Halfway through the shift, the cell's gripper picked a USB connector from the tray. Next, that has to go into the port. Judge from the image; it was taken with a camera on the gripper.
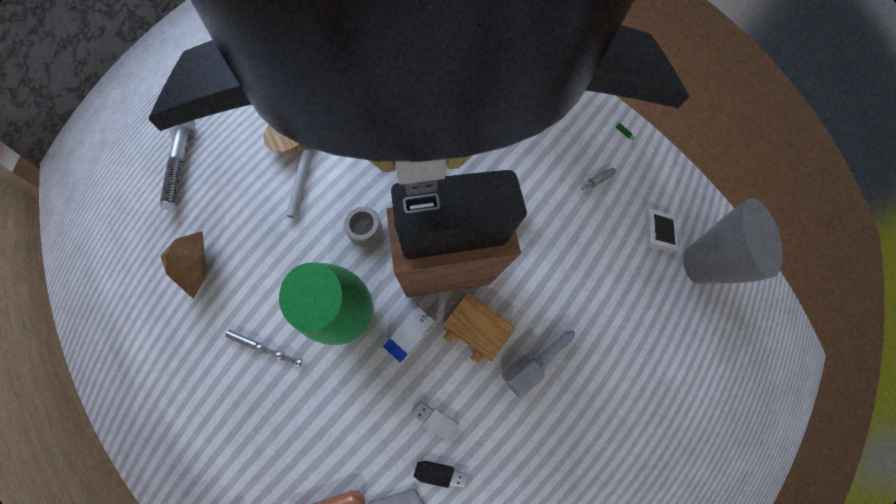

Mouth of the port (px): (421, 203)
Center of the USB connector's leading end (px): (421, 188)
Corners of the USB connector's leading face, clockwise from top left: (405, 185), (435, 181), (437, 191), (406, 195)
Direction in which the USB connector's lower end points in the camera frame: [-0.07, 0.28, 0.96]
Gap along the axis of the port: 7 mm
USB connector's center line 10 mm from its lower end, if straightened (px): (420, 175)
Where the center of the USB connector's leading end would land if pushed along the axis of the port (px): (421, 195)
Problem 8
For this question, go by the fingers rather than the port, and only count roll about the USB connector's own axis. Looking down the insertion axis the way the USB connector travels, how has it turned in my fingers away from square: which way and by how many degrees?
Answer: Counterclockwise, 6 degrees
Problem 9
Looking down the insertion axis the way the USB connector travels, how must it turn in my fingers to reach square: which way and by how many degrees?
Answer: Clockwise, 6 degrees
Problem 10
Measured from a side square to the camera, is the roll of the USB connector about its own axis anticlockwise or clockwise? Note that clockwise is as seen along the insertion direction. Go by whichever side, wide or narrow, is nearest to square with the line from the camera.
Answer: Anticlockwise
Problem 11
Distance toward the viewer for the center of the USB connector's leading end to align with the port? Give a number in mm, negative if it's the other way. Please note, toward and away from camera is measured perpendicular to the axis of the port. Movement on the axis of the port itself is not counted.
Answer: +3
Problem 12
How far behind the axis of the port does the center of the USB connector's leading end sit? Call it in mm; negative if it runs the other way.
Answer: +3
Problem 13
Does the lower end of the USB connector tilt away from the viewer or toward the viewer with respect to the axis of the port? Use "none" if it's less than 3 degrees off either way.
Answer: none
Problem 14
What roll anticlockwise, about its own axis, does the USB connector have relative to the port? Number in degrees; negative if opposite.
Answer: 0
